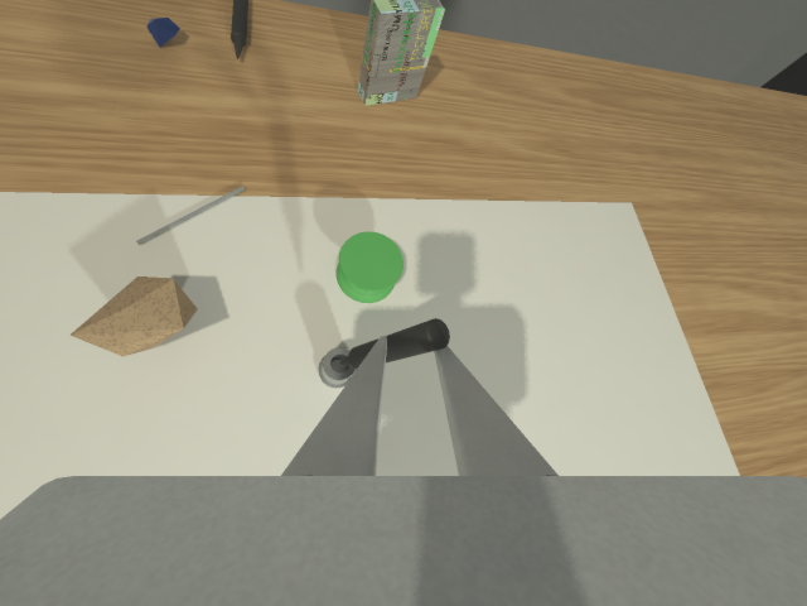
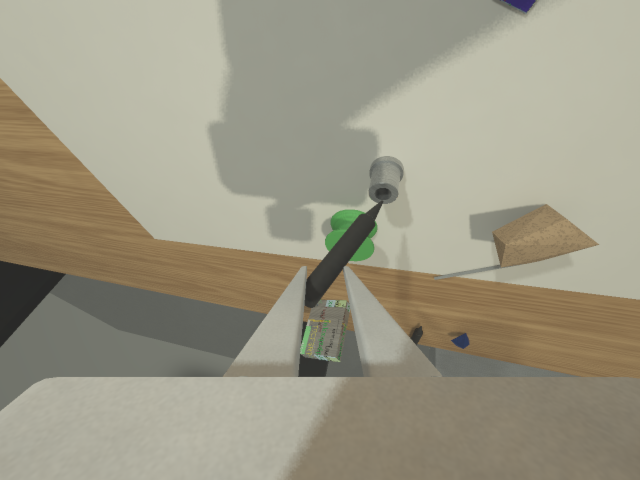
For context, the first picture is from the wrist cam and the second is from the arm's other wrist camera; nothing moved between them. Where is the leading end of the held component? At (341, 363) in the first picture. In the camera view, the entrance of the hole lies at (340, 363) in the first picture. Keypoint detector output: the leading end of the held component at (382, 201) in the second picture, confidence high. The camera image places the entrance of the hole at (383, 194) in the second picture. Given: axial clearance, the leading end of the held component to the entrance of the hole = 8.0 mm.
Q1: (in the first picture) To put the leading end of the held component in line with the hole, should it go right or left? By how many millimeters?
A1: right, 0.1 mm
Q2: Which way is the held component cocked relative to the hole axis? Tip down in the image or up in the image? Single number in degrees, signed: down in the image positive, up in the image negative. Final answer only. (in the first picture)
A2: -0.1
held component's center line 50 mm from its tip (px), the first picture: (390, 348)
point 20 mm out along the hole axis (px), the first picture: (343, 357)
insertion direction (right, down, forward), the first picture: [-0.24, 0.33, 0.91]
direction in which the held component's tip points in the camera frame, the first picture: [-0.58, 0.28, 0.77]
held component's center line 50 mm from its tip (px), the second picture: (340, 255)
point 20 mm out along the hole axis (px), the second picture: (379, 216)
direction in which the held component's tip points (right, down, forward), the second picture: [0.58, -0.65, 0.49]
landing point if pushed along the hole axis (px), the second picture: (383, 192)
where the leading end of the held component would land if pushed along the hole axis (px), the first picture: (339, 365)
